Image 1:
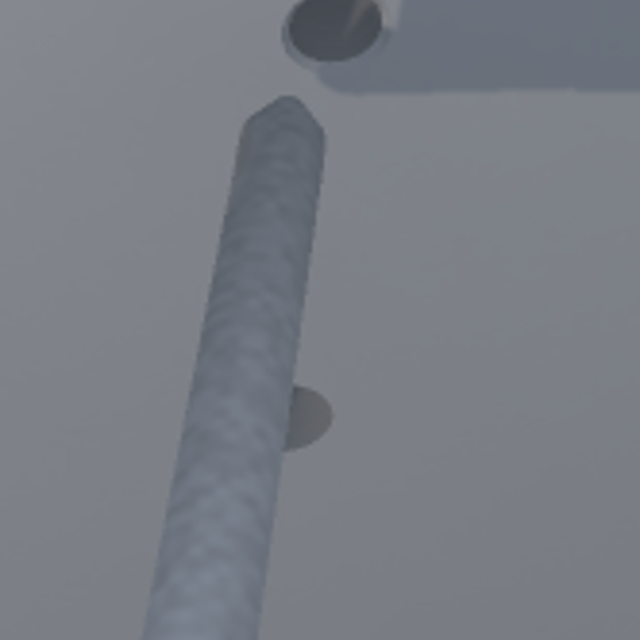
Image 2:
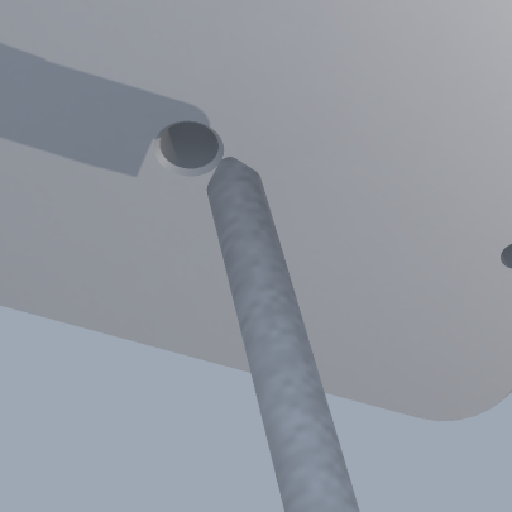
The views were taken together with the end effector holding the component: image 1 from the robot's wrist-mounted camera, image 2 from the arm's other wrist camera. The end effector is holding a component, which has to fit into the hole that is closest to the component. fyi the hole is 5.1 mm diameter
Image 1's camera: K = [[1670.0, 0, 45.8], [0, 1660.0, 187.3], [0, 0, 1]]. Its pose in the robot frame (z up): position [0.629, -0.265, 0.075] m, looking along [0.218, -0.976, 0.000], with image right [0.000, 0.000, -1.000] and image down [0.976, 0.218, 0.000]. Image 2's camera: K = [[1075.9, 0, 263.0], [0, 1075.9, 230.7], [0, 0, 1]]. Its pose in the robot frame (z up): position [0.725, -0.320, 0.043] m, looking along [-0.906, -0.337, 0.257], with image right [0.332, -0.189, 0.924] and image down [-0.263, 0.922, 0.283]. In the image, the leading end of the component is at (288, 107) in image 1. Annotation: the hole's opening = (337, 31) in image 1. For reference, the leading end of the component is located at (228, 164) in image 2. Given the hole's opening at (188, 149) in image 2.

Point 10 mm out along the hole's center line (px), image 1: (362, 149)
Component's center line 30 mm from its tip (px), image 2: (311, 472)

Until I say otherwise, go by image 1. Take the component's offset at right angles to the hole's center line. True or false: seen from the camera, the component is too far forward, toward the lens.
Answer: False
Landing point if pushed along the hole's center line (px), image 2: (229, 138)

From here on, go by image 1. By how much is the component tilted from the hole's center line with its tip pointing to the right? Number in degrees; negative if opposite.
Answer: 12.0

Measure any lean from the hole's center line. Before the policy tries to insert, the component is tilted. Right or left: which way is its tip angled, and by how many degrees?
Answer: Right, 12.0 degrees
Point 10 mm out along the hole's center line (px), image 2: (182, 226)
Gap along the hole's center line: 3.7 mm
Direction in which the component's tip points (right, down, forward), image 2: [-0.20, -0.70, 0.68]
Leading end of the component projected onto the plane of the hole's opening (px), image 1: (281, 66)
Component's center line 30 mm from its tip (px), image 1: (212, 562)
